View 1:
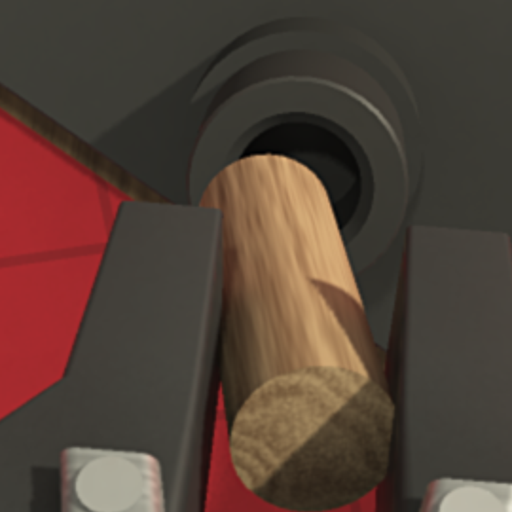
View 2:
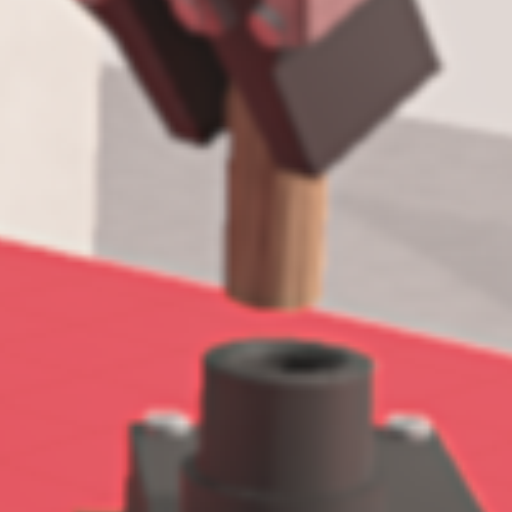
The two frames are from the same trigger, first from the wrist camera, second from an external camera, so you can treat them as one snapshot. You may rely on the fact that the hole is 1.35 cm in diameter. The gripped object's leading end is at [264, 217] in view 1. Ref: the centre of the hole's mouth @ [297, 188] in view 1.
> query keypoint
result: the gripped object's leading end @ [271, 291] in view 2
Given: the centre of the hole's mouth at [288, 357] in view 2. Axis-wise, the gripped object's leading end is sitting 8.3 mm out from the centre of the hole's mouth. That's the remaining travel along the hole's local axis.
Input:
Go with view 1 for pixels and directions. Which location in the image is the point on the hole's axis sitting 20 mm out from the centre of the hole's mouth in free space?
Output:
[289, 244]
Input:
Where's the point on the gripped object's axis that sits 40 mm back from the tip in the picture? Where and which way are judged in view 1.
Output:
[311, 422]
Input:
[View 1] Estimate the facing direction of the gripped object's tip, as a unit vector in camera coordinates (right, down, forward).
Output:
[-0.12, -0.49, 0.86]
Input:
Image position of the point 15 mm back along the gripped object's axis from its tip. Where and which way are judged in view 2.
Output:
[276, 186]
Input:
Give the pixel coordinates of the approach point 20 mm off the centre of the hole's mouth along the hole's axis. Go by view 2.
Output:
[295, 207]
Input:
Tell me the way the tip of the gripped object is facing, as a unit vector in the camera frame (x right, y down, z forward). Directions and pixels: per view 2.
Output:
[-0.03, 0.93, 0.38]
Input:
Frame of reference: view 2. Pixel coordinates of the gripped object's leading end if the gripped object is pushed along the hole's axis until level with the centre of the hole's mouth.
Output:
[269, 352]
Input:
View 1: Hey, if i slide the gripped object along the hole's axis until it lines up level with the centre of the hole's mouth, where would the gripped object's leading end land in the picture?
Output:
[268, 195]
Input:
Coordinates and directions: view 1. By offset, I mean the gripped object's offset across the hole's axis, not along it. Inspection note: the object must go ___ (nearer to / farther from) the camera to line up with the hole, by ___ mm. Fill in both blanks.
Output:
Nearer to, 1.2 mm
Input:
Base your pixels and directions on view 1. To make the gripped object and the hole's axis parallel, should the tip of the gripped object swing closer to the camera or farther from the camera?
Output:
farther
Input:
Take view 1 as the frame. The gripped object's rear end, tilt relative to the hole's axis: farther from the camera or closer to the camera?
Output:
farther
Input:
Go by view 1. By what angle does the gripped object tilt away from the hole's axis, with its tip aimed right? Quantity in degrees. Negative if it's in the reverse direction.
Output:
-9
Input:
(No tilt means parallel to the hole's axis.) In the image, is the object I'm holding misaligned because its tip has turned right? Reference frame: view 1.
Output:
No
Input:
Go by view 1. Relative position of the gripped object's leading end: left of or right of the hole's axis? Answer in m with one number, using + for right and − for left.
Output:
-0.0028
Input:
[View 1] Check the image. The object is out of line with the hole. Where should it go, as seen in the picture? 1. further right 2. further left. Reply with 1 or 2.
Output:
1
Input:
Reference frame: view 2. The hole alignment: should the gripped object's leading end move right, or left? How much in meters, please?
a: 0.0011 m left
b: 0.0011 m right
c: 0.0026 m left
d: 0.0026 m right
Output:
d
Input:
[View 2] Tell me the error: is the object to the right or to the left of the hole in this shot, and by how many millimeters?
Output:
To the left, 2.6 millimeters
